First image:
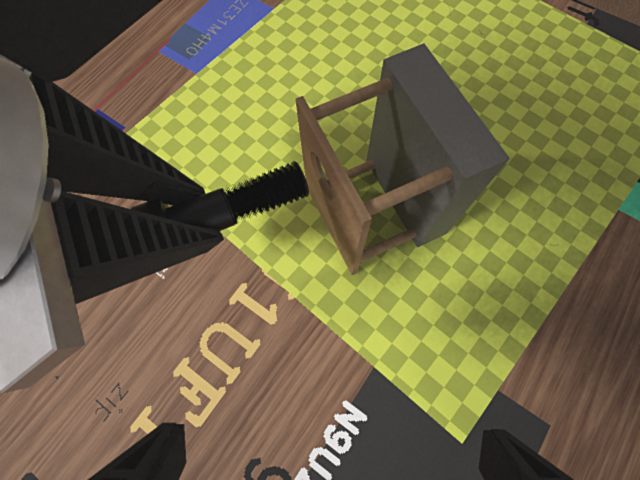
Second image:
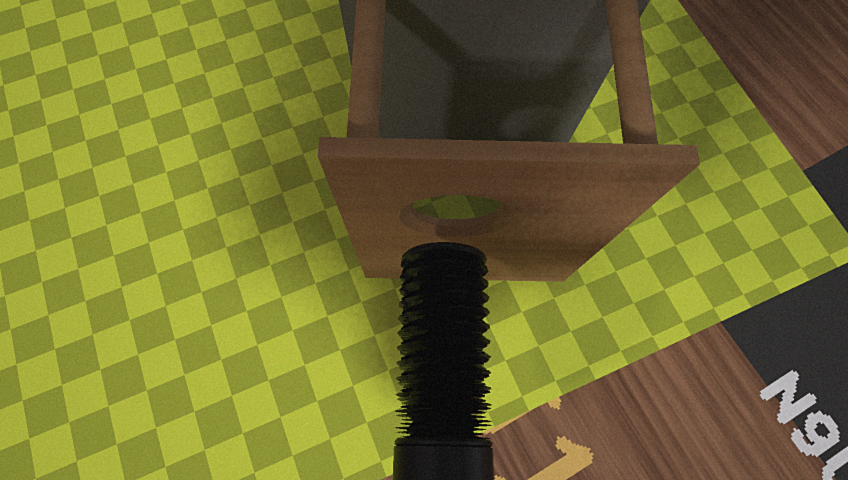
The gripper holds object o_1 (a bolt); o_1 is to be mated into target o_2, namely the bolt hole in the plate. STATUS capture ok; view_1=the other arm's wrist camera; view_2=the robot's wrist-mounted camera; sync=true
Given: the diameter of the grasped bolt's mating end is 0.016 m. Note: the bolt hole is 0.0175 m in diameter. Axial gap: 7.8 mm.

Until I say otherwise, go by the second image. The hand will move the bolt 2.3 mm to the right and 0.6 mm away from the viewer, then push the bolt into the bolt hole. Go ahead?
No. Tilt the bolt's back end 4 degrees away from the viewer, pivoting on its leading end. Then make that move, and slide it straight in.
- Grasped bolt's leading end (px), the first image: (301, 178)
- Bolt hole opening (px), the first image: (321, 176)
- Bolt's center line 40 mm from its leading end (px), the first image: (207, 214)
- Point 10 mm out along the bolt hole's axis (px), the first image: (299, 185)
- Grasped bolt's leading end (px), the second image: (444, 257)
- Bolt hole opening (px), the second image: (456, 218)
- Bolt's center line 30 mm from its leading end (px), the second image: (443, 434)
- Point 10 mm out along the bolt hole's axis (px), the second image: (456, 269)
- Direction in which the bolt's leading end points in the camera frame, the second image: [0.02, -0.92, 0.39]
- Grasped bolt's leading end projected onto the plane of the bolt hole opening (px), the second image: (444, 217)
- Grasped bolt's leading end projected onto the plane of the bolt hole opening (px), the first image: (319, 171)
